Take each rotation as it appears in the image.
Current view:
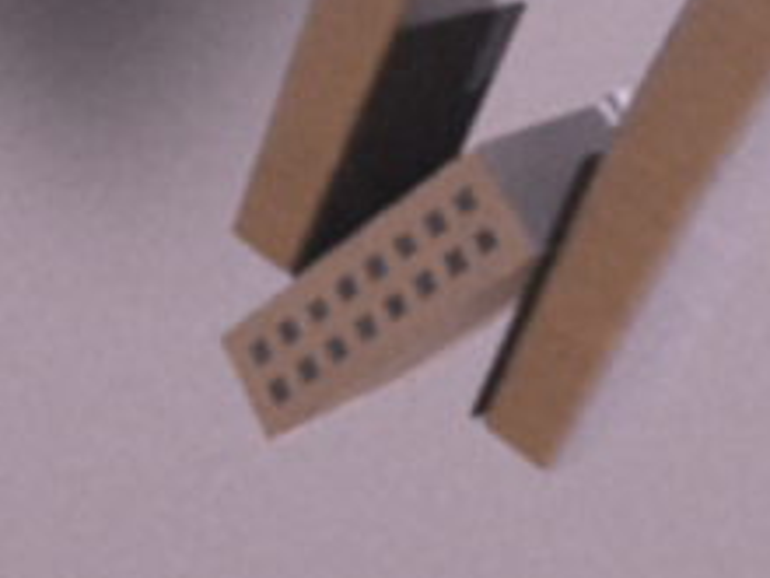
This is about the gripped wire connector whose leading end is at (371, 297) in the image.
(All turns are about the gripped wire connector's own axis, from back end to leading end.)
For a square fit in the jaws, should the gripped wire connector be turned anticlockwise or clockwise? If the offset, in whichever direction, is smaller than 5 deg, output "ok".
anticlockwise
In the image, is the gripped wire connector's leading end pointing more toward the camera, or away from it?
toward
